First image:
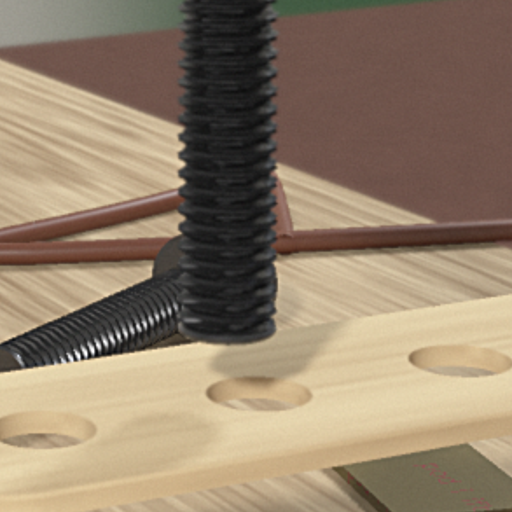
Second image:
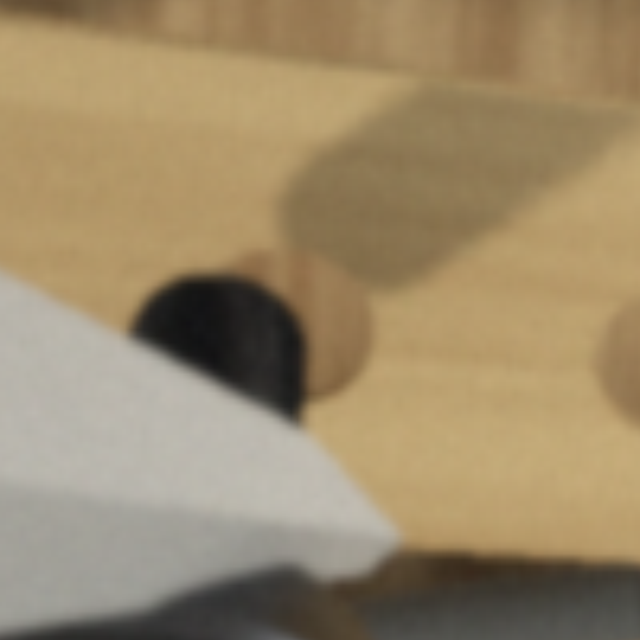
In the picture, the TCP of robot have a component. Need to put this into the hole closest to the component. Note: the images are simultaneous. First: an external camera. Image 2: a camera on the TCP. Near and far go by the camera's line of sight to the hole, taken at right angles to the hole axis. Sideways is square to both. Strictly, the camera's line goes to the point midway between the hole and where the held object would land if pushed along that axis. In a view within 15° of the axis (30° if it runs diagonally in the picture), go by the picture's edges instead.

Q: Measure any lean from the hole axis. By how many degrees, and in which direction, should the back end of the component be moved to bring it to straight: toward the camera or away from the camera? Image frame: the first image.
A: 2°, toward the camera
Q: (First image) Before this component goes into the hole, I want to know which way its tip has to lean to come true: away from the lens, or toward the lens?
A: Away from the lens
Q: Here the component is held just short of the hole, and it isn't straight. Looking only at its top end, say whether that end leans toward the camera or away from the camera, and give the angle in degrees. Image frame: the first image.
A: Away from the camera, 2°
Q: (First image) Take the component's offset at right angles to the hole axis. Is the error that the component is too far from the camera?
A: No
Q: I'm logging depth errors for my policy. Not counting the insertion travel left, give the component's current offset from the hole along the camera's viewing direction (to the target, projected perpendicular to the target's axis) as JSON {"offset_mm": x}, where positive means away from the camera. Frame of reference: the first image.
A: {"offset_mm": -1}
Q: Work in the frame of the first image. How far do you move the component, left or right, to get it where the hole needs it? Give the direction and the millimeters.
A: 4 mm right
